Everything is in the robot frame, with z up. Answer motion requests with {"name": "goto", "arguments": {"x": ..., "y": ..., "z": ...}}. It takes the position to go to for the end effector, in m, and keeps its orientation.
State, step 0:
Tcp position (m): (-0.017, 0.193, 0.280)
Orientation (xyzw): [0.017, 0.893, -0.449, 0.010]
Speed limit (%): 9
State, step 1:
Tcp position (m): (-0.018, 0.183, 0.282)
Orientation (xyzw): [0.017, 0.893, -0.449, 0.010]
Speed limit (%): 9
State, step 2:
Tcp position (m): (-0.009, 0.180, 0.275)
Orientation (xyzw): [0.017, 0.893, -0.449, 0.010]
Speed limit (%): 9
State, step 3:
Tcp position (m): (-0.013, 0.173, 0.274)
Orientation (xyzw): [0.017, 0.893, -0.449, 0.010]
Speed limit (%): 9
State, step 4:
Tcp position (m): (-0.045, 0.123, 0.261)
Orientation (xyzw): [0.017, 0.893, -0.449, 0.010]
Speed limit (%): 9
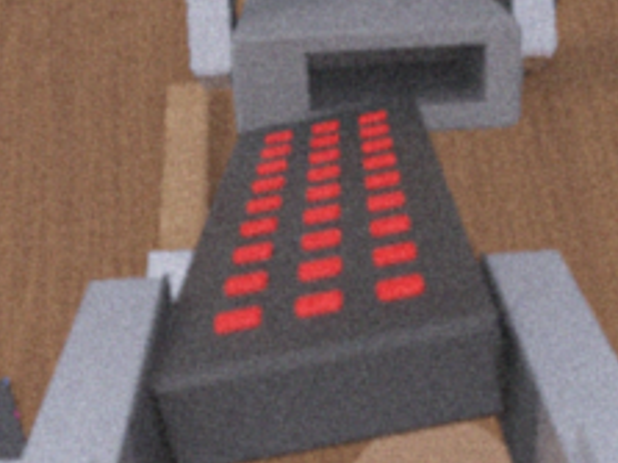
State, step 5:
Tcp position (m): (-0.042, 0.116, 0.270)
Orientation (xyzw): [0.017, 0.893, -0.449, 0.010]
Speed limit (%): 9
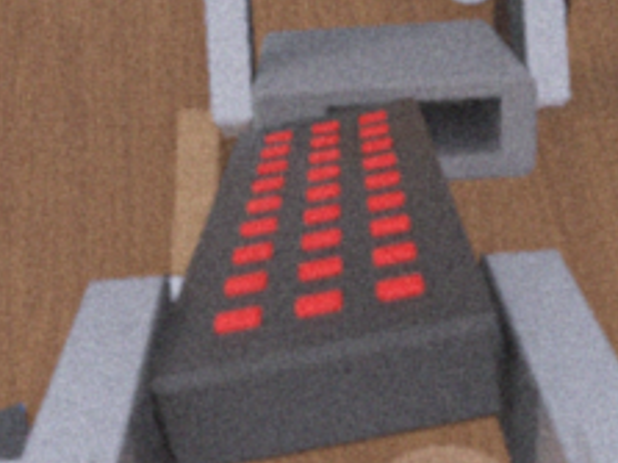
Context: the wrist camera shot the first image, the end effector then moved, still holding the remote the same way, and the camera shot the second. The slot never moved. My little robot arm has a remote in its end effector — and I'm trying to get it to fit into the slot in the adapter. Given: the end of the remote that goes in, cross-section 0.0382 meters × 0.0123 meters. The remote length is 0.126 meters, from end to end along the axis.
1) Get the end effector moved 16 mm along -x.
{"name": "goto", "arguments": {"x": -0.058, "y": 0.116, "z": 0.270}}
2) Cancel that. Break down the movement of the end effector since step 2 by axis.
(-0.033, -0.064, -0.005)
